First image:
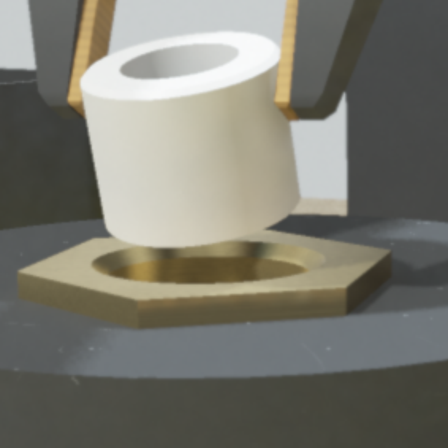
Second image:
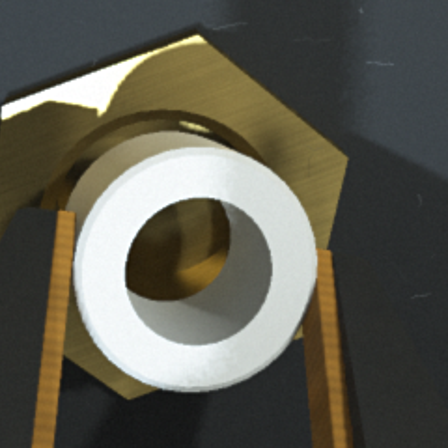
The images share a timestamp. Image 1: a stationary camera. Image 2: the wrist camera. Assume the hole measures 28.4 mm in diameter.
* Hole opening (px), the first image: [207, 260]
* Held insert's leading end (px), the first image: [202, 207]
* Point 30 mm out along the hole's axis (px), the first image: [202, 42]
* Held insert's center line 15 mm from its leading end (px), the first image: [186, 103]
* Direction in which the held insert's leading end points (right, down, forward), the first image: [0.16, 0.94, 0.31]
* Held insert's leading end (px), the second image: [167, 238]
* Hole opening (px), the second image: [161, 226]
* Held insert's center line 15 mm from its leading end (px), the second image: [189, 261]
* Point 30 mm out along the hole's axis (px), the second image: [180, 334]
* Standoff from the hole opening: 7.7 mm
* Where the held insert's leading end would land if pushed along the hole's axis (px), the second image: [163, 215]
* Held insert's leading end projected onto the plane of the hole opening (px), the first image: [204, 262]
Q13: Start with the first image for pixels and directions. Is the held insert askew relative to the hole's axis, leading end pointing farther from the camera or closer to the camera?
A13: Farther
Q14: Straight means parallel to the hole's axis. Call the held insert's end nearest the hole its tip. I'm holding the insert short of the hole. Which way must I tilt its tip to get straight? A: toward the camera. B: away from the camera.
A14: A
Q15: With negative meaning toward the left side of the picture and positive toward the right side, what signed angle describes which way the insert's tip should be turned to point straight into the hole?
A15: -7°
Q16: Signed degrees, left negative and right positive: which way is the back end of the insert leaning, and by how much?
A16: -7°
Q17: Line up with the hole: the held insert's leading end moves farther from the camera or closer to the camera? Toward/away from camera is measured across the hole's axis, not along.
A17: Farther
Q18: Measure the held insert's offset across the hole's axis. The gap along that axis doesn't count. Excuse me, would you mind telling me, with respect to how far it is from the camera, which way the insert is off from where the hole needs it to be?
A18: Too near the camera
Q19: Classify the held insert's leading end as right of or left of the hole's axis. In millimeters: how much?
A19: 0.5 mm left
